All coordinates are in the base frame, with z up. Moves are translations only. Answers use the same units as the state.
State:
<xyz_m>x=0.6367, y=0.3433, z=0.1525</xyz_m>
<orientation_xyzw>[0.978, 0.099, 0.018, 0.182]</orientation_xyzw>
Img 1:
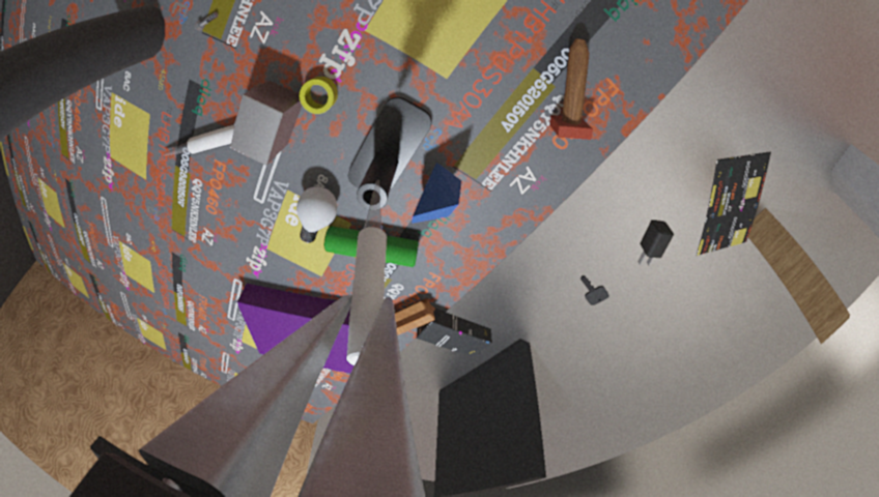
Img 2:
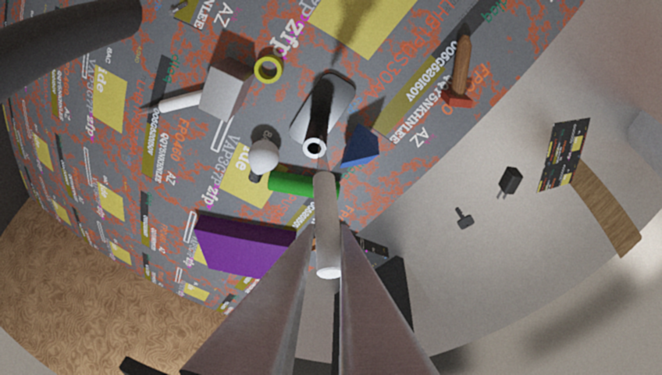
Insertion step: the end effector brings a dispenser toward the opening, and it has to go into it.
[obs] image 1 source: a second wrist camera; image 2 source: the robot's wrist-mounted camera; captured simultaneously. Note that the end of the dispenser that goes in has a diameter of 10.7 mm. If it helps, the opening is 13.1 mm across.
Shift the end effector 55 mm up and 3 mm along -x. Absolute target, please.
x=0.6337, y=0.3433, z=0.2075
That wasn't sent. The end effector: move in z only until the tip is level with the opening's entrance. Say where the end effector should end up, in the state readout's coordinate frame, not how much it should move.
x=0.6367, y=0.3433, z=0.1496
